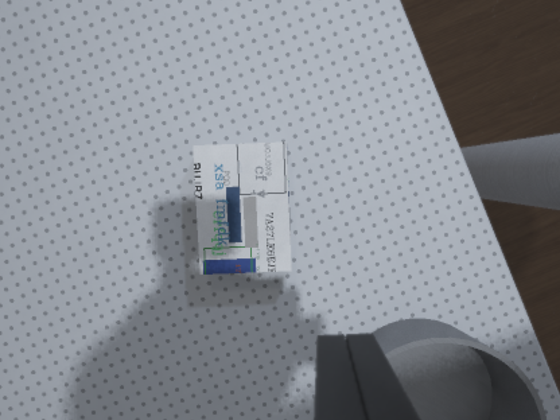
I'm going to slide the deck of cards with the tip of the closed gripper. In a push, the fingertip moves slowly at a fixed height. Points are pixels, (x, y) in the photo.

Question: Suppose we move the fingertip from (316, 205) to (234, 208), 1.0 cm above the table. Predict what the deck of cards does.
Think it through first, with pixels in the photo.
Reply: In the photo, it goes mostly left.
The center of mass is at (244, 207).
The push's line passes through the center of mass.
Pushing left, through the center of mass, slides it with almost no turn.
Answer: It slides along with almost no turn.
